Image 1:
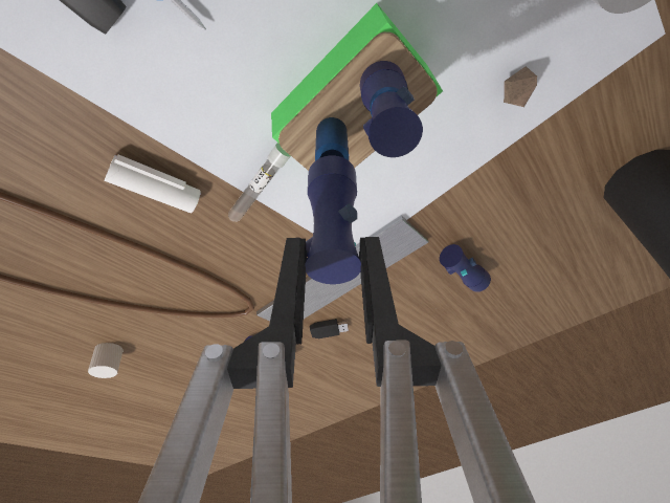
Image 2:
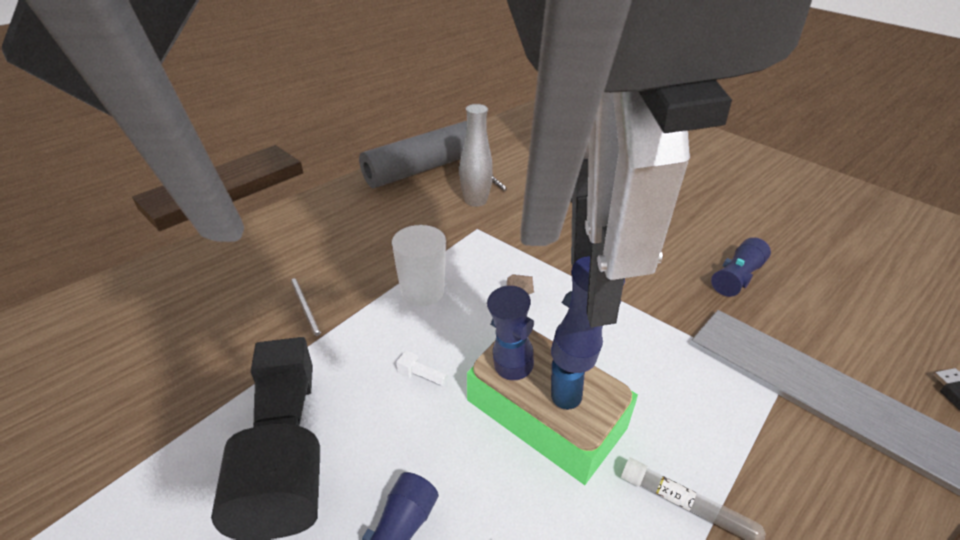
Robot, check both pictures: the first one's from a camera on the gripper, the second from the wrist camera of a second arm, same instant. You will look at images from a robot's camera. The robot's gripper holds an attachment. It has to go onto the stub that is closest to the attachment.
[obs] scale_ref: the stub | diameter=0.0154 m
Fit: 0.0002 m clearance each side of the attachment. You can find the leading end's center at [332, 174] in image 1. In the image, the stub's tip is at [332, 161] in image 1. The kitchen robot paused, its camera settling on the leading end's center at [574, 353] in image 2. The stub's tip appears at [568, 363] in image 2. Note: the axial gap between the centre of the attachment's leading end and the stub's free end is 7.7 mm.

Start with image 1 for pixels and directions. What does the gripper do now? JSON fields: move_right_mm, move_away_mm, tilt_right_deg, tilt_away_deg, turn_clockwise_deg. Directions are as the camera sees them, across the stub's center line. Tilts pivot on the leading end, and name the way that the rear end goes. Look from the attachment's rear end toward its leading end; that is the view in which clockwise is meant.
{"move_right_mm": 0.1, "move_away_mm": -2.3, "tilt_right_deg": 0, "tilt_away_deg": -8, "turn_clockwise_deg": 0}
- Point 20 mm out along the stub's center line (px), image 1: [332, 185]
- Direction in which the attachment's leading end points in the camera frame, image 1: [-0.01, -0.76, 0.66]
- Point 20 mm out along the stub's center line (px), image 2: [569, 337]
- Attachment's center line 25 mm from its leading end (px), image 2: [584, 318]
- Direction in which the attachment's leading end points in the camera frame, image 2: [-0.05, 0.69, 0.72]
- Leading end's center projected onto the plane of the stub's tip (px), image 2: [573, 363]
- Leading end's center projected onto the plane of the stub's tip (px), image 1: [331, 165]

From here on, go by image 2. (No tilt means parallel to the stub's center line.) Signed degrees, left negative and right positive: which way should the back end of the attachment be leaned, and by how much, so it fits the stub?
-8°

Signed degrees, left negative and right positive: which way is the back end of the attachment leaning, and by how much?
+8°
